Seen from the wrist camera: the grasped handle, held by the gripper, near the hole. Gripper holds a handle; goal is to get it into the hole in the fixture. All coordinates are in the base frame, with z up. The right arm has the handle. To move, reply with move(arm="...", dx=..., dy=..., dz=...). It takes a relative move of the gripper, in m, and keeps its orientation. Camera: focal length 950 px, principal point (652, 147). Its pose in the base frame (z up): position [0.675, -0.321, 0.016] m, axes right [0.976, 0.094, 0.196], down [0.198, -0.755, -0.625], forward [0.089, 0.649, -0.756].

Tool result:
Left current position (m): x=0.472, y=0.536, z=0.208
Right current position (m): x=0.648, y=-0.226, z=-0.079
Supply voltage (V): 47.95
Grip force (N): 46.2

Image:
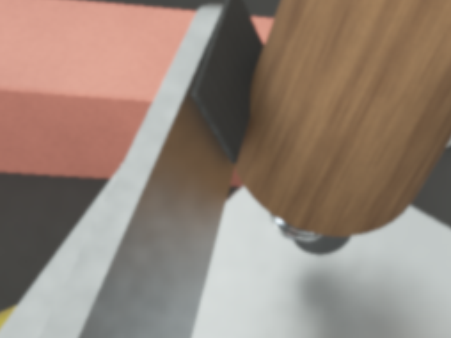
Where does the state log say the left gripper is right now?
x=0.472, y=0.536, z=0.208
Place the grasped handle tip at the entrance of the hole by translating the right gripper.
move(arm="right", dx=0.001, dy=0.005, dz=-0.011)
